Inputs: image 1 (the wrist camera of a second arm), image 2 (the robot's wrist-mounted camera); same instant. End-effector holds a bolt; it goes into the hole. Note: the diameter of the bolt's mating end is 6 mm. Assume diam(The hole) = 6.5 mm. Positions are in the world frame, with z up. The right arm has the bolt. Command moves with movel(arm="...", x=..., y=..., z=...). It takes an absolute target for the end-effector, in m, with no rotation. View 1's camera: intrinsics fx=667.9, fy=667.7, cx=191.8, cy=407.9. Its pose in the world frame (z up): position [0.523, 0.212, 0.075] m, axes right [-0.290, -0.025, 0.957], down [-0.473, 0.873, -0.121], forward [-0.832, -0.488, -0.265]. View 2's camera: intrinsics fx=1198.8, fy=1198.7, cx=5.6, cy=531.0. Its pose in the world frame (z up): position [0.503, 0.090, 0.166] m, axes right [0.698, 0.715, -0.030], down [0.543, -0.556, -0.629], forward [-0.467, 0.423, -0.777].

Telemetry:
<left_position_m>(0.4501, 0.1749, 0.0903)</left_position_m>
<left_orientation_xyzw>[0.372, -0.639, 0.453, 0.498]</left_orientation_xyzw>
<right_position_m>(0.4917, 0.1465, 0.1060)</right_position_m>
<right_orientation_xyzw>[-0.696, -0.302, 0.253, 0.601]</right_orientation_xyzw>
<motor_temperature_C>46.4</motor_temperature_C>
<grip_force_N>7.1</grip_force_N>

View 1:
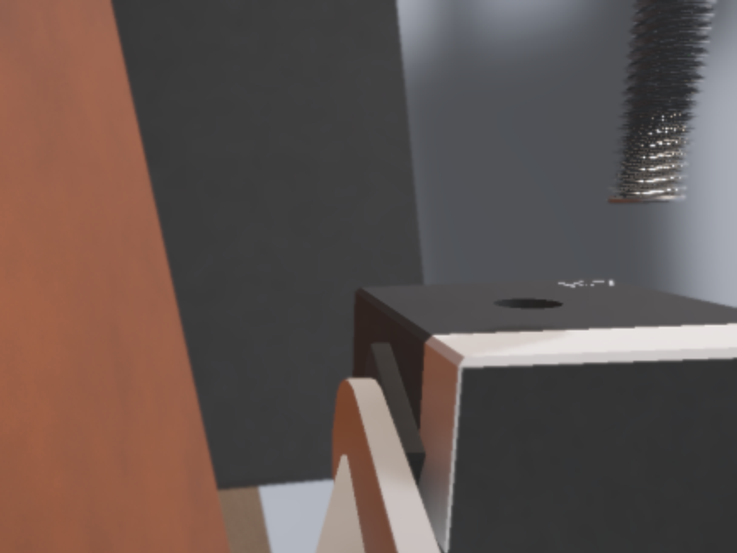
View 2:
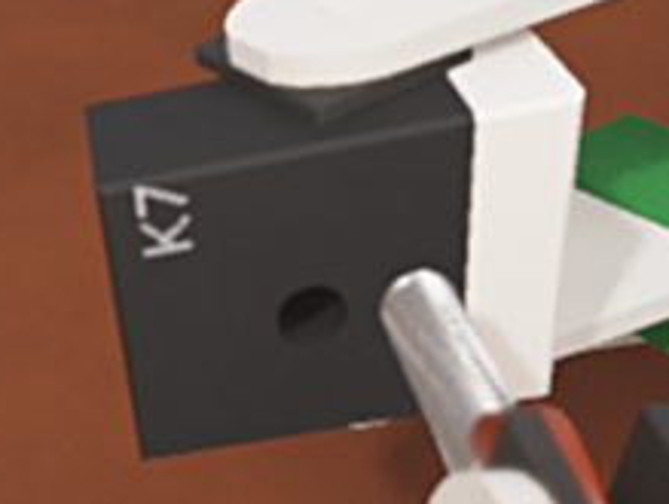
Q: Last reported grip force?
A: 7.1 N
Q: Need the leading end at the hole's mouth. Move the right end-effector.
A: movel(arm="right", x=0.4816, y=0.1483, z=0.0973)
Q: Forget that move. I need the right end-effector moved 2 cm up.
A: movel(arm="right", x=0.4917, y=0.1465, z=0.1260)
